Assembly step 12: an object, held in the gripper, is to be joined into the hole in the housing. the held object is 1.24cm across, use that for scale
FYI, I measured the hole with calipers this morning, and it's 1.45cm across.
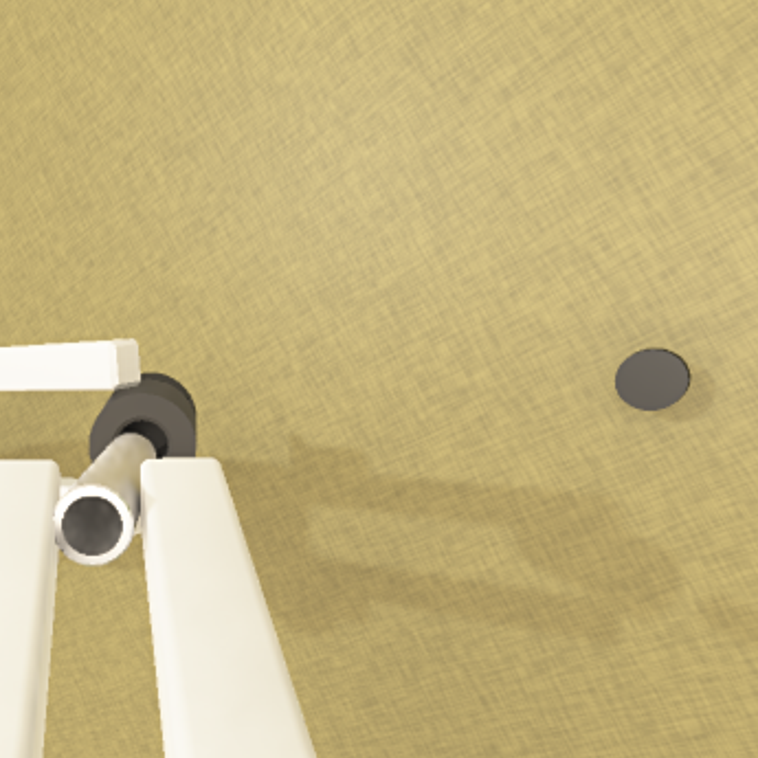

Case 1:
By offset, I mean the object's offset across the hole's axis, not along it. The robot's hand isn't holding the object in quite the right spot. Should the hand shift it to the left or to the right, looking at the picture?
It should shift it to the right.

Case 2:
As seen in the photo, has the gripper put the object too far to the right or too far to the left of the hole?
It has put it too far to the left.

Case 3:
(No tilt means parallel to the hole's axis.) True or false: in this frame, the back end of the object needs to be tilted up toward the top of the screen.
False

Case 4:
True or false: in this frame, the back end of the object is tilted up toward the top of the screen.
True

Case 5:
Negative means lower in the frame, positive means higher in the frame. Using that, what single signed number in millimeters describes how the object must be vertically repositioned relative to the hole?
-2.3 mm
